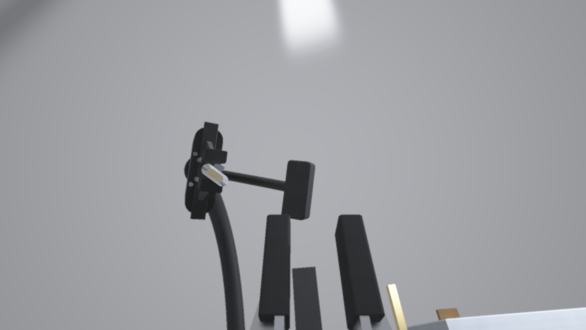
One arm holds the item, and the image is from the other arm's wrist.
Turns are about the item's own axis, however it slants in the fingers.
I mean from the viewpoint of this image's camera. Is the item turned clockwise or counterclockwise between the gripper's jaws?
clockwise
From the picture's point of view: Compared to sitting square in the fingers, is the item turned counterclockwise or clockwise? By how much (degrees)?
clockwise, 30°
